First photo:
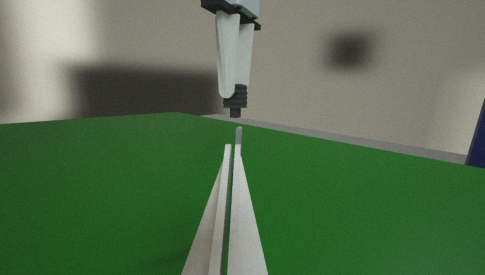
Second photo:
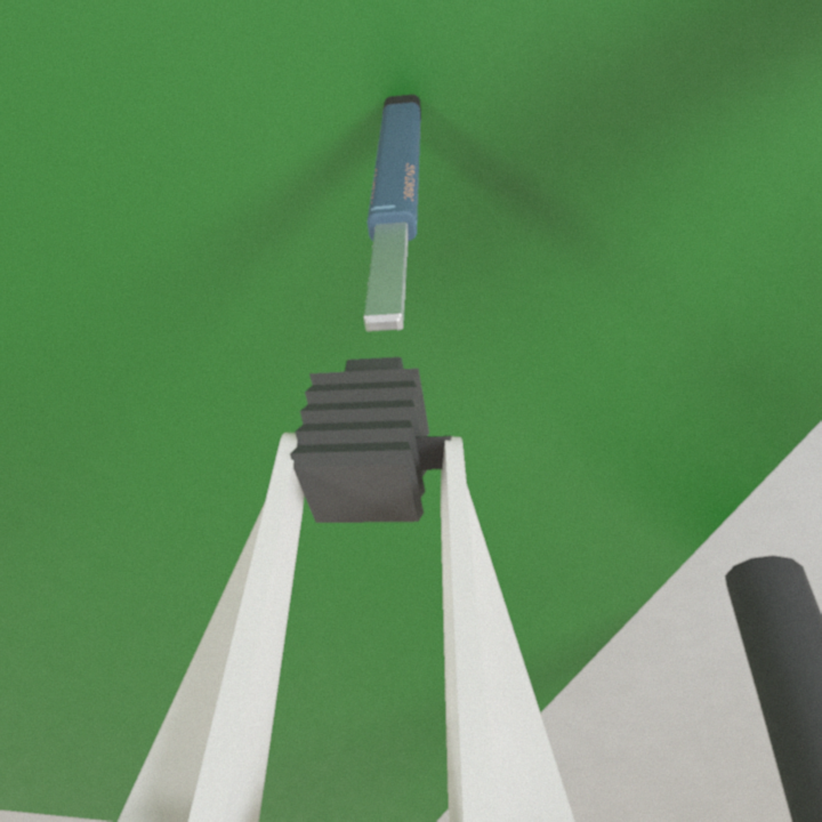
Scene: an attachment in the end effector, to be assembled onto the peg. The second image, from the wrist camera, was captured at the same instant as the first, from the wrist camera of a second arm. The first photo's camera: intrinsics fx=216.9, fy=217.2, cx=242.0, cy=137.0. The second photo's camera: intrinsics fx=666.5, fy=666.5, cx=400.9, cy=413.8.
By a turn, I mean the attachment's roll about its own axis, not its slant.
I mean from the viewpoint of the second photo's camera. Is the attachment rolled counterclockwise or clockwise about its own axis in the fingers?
Counterclockwise
